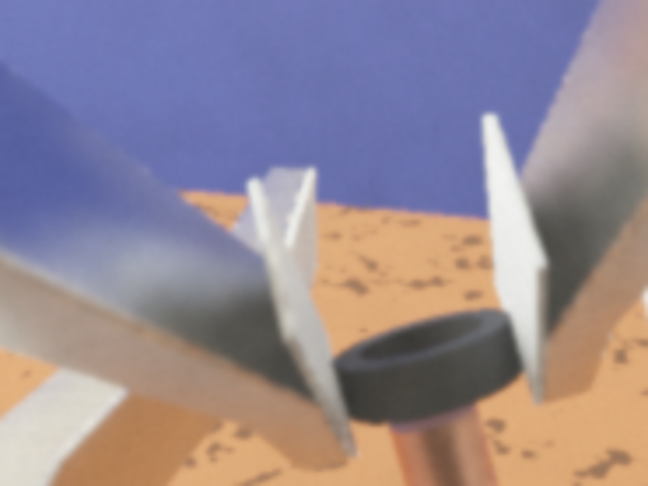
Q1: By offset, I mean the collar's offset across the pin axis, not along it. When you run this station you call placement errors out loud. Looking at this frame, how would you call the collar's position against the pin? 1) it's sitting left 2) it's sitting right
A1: 2
